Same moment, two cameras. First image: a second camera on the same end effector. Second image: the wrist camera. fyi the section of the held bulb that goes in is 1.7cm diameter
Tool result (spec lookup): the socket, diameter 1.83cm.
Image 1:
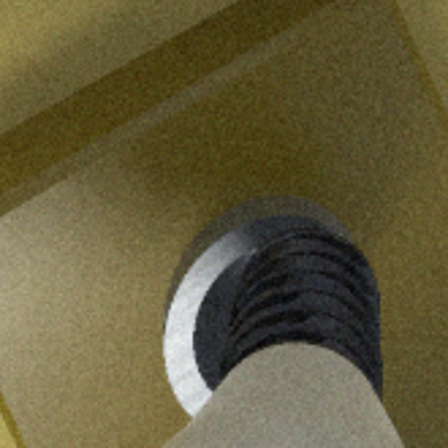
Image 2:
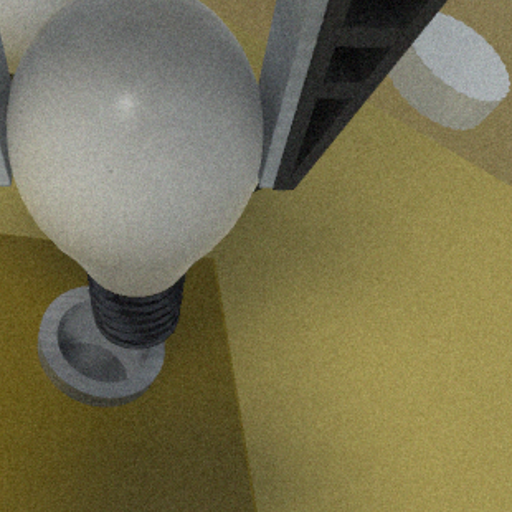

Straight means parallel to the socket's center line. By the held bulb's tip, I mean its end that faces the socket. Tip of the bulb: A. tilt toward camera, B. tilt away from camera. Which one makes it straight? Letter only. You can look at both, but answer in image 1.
B

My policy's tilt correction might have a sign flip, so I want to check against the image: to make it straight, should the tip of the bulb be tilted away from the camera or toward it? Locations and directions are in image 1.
The tip should be tilted away from the camera.

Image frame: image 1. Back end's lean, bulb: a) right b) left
b

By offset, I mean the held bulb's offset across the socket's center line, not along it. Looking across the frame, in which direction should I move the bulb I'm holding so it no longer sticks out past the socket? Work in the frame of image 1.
To the left.

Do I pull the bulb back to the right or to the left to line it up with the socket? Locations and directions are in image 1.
left

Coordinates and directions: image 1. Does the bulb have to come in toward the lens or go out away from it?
out

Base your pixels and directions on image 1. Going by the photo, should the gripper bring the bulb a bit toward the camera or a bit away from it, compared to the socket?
A bit away from the camera, 4.5 mm.

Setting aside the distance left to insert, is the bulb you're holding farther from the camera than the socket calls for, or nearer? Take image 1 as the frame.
Nearer
